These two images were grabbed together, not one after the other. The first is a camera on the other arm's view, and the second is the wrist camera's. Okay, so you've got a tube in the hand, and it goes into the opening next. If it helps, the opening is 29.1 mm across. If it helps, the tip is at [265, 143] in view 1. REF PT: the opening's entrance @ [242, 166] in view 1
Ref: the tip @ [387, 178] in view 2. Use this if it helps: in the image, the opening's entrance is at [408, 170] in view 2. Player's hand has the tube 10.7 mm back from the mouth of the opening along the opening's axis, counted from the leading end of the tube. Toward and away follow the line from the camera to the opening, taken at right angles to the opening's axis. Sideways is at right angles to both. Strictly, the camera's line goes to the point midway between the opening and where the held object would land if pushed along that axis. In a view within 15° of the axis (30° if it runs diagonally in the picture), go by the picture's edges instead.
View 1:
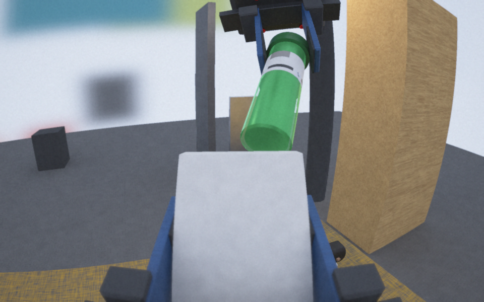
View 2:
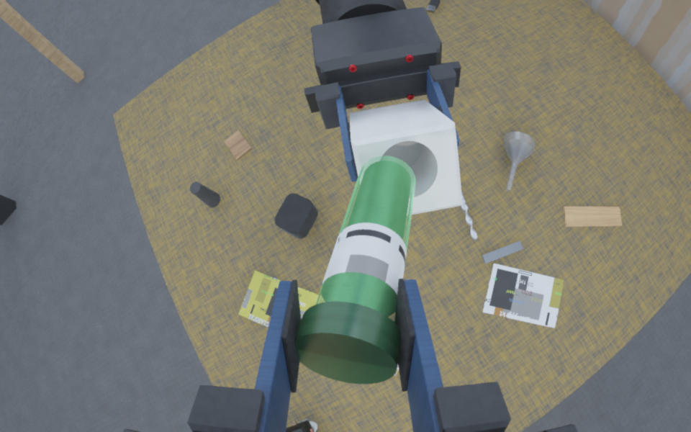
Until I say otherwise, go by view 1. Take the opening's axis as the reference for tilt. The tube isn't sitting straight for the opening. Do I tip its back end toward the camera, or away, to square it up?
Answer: Toward

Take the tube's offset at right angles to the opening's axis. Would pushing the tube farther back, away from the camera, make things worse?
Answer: No

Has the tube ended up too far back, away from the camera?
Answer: No

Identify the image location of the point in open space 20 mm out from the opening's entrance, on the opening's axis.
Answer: [242, 129]

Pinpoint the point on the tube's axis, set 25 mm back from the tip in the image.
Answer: [274, 109]

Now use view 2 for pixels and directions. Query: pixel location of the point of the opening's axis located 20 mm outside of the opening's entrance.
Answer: [415, 185]

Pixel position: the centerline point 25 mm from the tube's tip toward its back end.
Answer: [379, 214]

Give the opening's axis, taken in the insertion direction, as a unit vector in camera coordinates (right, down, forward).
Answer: [0.00, -0.44, 0.90]

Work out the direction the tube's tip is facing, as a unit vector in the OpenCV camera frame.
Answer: [0.22, -0.65, 0.73]

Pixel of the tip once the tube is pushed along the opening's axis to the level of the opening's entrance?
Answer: [385, 170]

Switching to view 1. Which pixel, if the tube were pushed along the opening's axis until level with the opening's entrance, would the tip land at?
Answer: [266, 164]

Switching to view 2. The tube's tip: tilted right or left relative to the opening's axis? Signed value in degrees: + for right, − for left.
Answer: 17

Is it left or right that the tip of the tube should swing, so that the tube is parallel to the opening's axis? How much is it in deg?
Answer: 17° left
